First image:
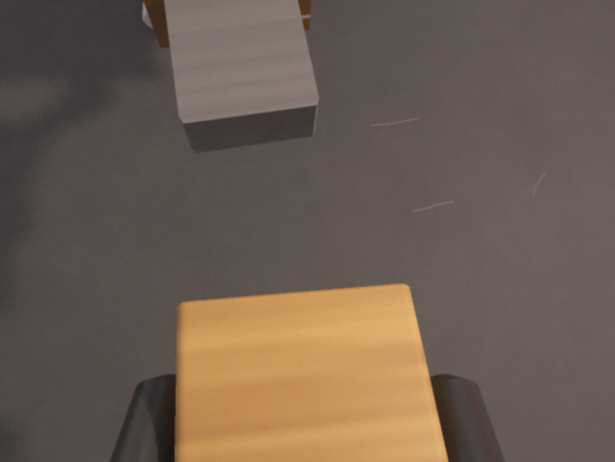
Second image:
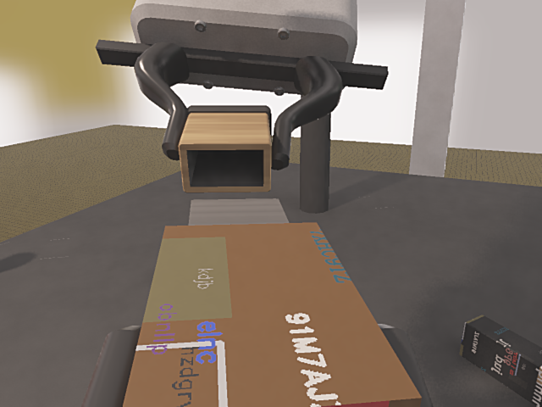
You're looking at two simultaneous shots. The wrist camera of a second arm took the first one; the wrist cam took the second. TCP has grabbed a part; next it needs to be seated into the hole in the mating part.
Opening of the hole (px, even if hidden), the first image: (293, 315)
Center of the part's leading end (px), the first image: (253, 130)
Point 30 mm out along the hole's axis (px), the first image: (277, 156)
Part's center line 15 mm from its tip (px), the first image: (240, 59)
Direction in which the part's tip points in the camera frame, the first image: [0.18, 0.94, -0.27]
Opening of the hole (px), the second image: (226, 168)
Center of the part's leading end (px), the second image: (235, 218)
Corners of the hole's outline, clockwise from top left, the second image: (186, 150), (263, 149), (263, 186), (190, 186)
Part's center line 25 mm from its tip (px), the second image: (241, 260)
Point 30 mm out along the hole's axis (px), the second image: (221, 216)
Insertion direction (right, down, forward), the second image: [-0.05, -0.53, 0.85]
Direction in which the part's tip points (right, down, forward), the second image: [-0.14, -0.35, 0.93]
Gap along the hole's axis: 34.4 mm
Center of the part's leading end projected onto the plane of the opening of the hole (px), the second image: (237, 163)
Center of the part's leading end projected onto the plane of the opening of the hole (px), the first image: (266, 312)
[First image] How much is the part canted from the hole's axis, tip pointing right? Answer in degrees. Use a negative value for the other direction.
5
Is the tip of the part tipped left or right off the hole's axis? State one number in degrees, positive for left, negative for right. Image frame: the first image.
-5
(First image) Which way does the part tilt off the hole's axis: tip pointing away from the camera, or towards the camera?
Away
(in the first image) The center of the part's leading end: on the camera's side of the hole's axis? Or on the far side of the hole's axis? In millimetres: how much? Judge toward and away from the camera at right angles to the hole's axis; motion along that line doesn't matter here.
2.3 mm to the camera's side
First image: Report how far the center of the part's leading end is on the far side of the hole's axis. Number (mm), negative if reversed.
-2.3
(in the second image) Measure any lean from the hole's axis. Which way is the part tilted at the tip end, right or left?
Left
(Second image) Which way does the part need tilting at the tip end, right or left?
Right
